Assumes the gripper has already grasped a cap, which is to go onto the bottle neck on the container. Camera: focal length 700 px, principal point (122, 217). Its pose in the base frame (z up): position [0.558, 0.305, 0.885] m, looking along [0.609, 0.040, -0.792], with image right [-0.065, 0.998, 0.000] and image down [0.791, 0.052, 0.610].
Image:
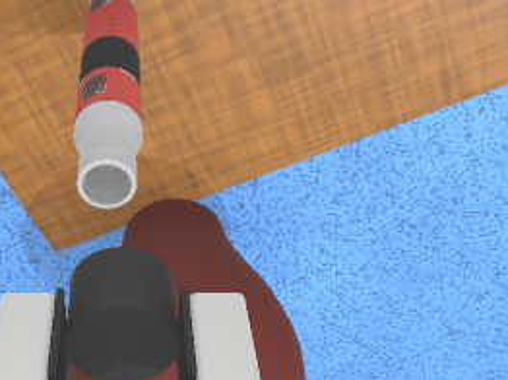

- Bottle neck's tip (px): (106, 185)
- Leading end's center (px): (122, 285)
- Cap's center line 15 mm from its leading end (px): (122, 341)
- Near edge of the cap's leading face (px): (123, 245)
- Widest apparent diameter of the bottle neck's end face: 60 px
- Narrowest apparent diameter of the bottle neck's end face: 49 px
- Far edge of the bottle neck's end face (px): (106, 209)
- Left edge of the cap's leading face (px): (70, 284)
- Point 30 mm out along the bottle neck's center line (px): (104, 266)
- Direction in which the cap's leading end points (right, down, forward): [0.00, -0.61, 0.79]

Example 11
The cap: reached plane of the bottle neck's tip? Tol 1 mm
No
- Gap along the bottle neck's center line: 38.4 mm
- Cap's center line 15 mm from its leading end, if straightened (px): (122, 341)
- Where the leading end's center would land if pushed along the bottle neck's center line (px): (122, 177)

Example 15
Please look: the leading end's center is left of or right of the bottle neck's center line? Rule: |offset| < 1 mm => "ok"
Right

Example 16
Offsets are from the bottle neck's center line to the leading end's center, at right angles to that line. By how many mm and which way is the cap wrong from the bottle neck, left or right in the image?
3.7 mm right

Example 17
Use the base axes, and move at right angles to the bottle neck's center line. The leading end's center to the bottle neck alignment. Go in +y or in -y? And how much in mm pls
-y, 3.6 mm

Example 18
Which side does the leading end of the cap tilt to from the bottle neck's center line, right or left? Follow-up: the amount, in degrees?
0°

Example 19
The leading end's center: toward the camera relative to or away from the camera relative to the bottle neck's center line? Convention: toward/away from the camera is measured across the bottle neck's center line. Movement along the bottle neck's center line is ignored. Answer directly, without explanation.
Toward

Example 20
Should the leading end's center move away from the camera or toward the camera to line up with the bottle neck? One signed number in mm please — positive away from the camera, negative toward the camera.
2.5

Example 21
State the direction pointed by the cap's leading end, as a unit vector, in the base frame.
[0.00, 0.00, -1.00]

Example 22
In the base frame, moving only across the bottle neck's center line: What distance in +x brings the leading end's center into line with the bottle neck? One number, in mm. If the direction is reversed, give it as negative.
2.6
